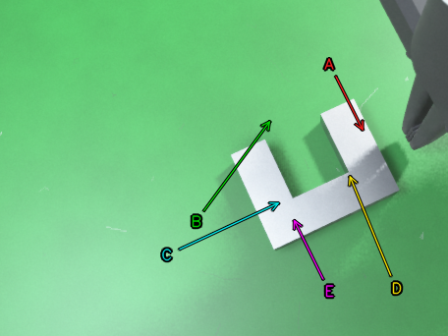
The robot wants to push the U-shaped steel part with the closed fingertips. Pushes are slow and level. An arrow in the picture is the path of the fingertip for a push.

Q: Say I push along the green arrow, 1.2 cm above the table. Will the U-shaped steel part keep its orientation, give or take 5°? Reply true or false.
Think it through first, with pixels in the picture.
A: The push goes from (203, 210) to (269, 121).
In the picture, it goes mostly up.
The center of mass is at (317, 181).
The push's line passes left of the center of mass.
Pushing up, left of the center of mass, turns it clockwise.
Answer: false
